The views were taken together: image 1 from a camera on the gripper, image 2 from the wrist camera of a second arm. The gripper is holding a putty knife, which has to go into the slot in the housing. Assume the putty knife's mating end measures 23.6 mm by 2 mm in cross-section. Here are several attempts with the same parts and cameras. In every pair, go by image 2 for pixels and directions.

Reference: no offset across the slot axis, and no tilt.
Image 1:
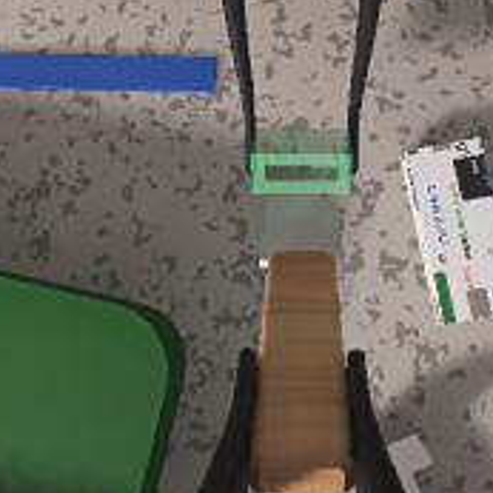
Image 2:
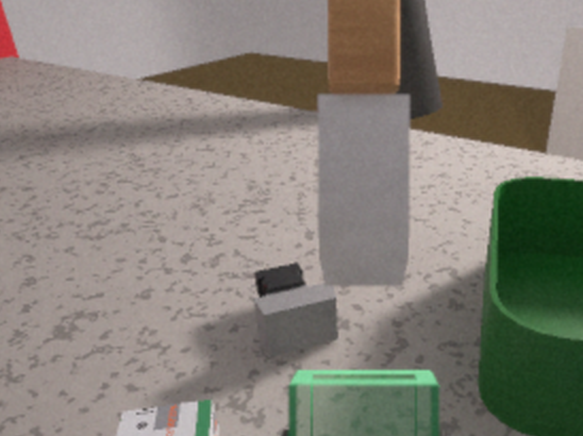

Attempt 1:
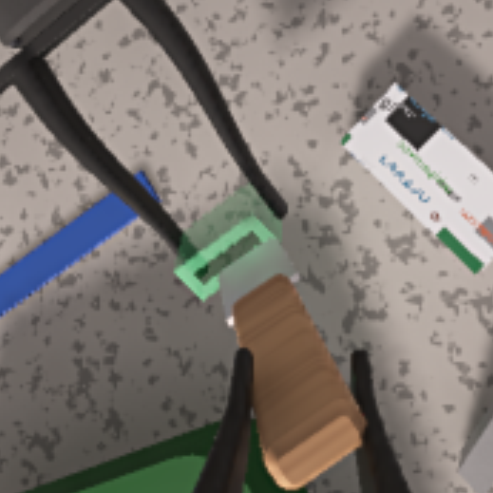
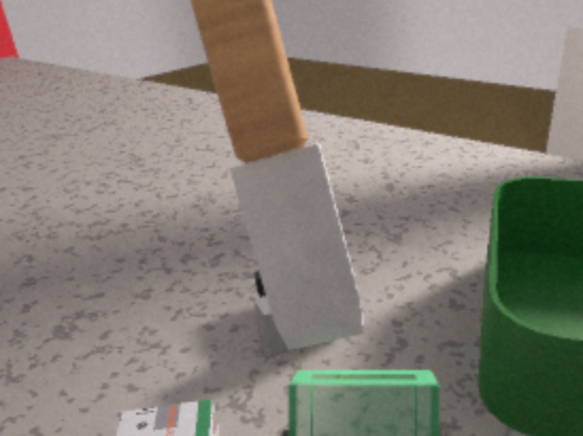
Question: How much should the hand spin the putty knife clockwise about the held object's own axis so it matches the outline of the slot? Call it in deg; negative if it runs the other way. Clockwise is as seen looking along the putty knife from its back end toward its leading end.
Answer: -7.1
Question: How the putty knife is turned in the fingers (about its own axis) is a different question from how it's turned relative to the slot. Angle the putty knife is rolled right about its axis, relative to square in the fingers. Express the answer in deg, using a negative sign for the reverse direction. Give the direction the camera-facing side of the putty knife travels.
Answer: +32.4
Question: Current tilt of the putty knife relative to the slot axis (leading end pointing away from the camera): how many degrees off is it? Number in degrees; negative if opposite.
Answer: +5.8
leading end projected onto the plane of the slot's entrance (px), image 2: (326, 377)
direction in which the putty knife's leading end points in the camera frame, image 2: [0.25, 0.96, 0.13]

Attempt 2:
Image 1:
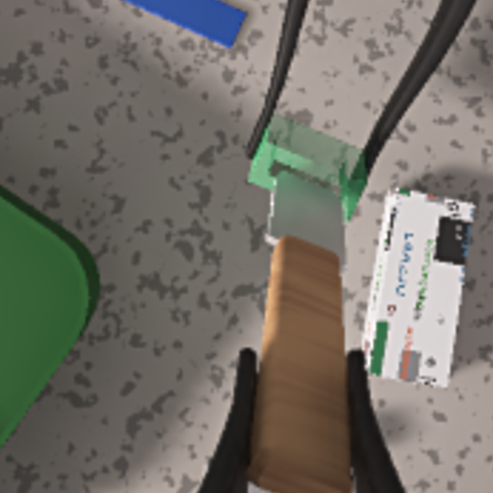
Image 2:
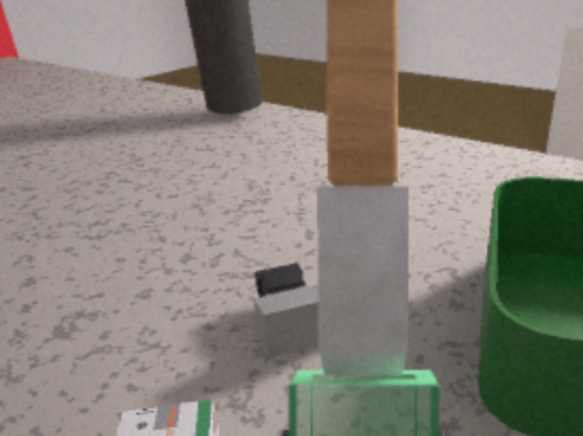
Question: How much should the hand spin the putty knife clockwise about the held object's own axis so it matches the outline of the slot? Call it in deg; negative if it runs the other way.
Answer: 0.0
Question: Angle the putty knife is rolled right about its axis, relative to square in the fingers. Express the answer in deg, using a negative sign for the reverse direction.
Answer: -23.6
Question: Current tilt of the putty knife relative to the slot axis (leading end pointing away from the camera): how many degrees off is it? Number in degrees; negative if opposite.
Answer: -0.3
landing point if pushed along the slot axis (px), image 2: (363, 377)
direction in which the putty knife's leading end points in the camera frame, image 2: [0.00, 1.00, 0.02]

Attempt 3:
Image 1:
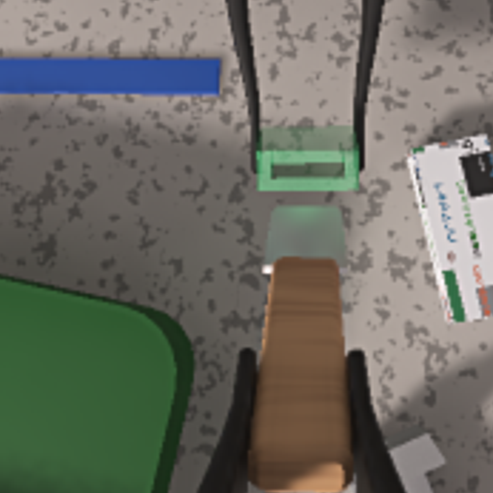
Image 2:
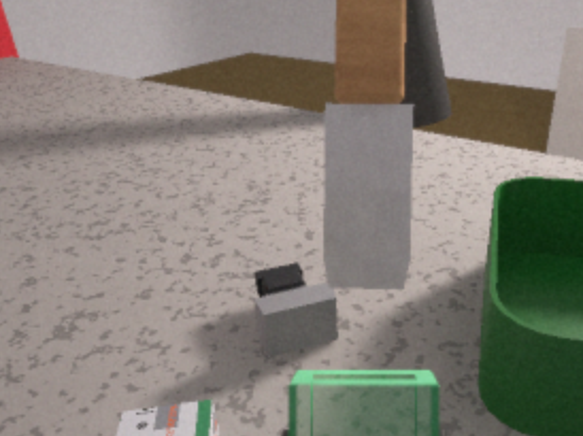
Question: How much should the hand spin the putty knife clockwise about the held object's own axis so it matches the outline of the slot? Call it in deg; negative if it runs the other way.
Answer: -1.0
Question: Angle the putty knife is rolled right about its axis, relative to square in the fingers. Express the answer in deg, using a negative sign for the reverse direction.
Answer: 0.0
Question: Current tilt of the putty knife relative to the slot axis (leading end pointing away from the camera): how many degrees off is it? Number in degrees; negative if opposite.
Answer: +1.3
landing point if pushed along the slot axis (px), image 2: (366, 372)
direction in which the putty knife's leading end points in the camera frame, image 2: [-0.01, 1.00, 0.05]
